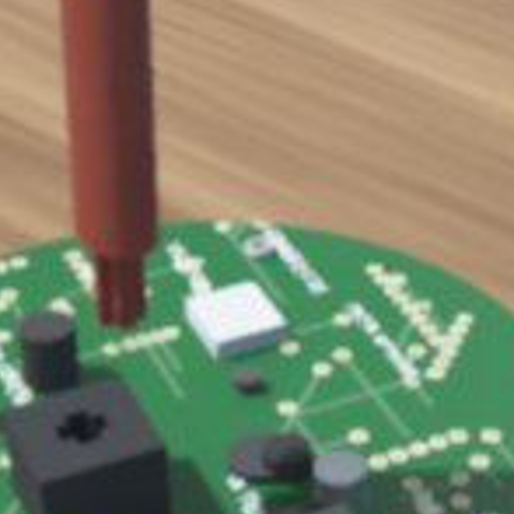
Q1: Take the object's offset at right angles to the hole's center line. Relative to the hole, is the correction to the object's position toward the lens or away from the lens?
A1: Toward the lens
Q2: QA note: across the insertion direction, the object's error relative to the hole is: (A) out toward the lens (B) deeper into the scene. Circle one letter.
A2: B
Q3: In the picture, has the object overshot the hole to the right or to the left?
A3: It has overshot to the right.
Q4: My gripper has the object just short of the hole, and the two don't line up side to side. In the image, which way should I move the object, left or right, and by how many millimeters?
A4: Left, 4.9 mm
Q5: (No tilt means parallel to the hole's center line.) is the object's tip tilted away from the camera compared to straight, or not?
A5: no
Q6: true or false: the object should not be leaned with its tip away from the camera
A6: false
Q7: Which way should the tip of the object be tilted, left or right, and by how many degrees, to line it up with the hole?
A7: Right, 2 degrees
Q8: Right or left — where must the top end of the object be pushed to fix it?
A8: It must be pushed to the left.
